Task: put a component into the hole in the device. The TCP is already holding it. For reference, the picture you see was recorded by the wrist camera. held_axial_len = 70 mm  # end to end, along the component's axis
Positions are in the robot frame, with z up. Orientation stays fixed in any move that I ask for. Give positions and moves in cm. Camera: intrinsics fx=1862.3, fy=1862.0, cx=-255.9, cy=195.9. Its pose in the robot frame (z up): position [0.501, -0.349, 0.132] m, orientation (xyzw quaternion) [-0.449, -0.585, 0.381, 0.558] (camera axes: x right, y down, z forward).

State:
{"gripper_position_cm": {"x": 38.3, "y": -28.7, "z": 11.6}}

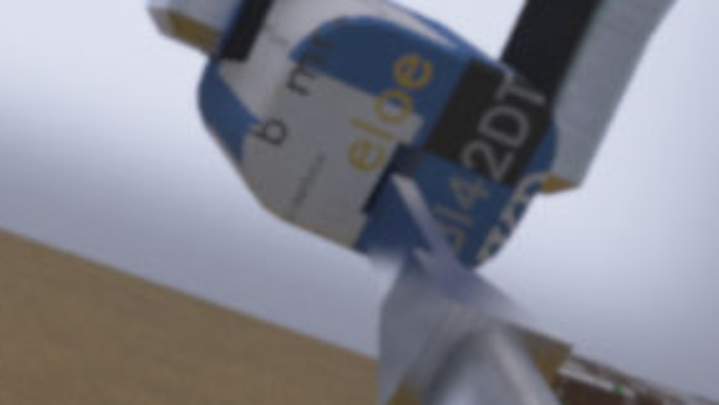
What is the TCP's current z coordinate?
11.6
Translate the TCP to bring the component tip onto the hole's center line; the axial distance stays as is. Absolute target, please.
{"x": 38.3, "y": -28.7, "z": 11.8}
